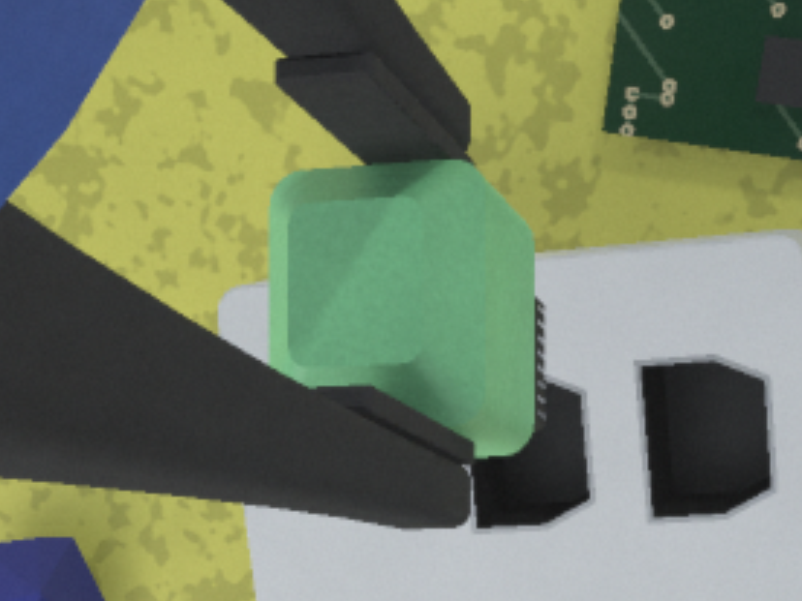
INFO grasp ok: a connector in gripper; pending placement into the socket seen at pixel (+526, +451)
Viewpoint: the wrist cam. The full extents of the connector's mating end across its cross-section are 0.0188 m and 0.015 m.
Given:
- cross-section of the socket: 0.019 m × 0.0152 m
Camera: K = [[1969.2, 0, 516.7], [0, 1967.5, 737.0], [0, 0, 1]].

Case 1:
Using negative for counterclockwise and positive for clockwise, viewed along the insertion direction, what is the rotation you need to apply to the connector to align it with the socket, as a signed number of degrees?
-2°

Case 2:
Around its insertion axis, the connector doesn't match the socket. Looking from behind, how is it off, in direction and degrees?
Clockwise by 2°

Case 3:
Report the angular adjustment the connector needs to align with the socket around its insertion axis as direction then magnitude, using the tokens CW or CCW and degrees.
CCW 2

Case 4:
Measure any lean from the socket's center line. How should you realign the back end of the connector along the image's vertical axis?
Tilt it down

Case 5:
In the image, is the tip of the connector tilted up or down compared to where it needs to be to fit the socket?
down

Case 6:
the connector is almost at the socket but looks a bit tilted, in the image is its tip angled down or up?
its tip is angled down.

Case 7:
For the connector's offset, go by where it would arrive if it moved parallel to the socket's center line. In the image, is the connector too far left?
No

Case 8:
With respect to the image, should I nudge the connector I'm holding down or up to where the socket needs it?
down

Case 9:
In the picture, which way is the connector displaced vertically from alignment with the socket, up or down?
Up

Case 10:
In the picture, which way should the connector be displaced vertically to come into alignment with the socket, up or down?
Down
